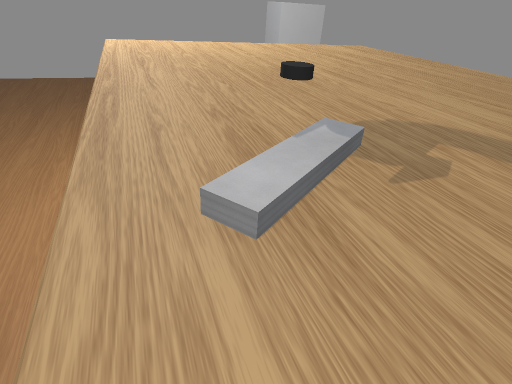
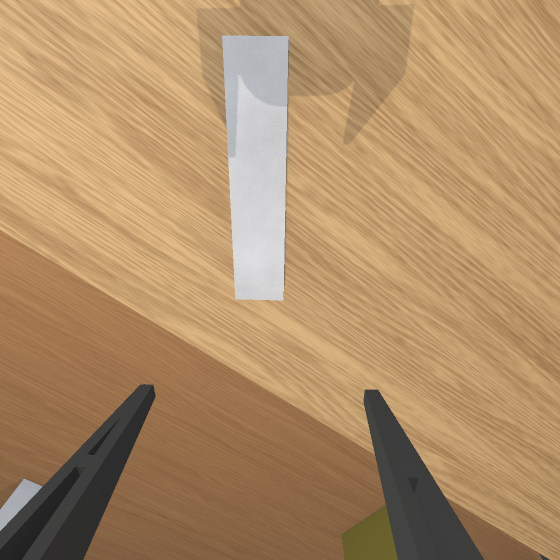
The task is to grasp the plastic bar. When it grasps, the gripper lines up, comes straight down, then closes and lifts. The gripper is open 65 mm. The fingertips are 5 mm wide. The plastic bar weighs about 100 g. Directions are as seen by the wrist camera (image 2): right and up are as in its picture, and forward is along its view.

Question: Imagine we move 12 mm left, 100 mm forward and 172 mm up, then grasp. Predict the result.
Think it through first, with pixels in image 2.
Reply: Open fingertips: (196, 55) and (302, 54)
Their height above the table: 6 mm
Way in: clear.
The fingers overlap it by 11 mm from their tips.
Width at the pads: 37 mm
Once gripped, the pads press on it head-on.
Weight: about 100 g
Center of mass: (258, 186), 77 mm horizontally from the middle of where it's gripped
The pads can hold that.
Answer: It's held firmly, and lifts cleanly.

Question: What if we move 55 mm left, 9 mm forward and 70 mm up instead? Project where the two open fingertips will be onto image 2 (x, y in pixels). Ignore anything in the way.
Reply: (3, 175) and (192, 175)

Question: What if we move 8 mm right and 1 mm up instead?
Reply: (180, 386) and (390, 391)
